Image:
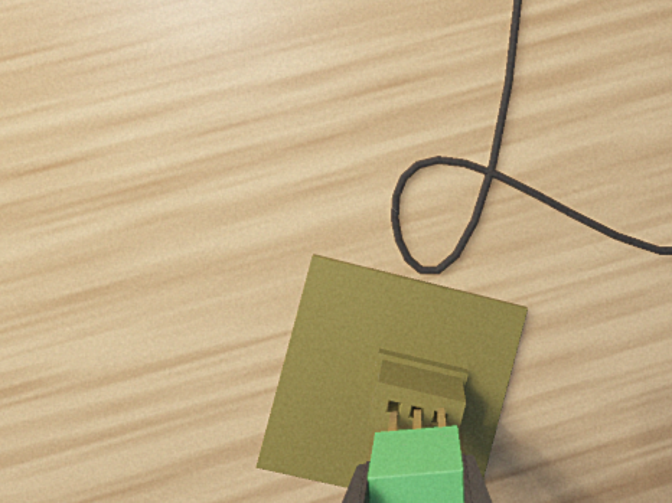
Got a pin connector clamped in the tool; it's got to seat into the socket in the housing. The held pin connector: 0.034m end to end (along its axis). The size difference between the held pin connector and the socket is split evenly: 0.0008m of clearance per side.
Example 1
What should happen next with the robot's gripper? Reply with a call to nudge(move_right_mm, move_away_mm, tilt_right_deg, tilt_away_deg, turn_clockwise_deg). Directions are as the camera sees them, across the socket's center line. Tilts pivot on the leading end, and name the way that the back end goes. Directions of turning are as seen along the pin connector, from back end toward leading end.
nudge(-0.3, 0.2, 0, 0, 17)

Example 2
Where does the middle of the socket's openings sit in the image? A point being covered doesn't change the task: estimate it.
(416, 413)

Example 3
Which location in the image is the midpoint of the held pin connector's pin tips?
(417, 413)

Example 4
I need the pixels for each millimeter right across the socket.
2.9

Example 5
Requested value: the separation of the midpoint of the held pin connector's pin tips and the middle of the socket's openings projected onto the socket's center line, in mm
0.2

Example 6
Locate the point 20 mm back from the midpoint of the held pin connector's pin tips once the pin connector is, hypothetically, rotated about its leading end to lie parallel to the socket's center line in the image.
(416, 454)

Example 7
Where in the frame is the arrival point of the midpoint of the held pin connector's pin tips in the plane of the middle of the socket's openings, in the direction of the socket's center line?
(417, 413)
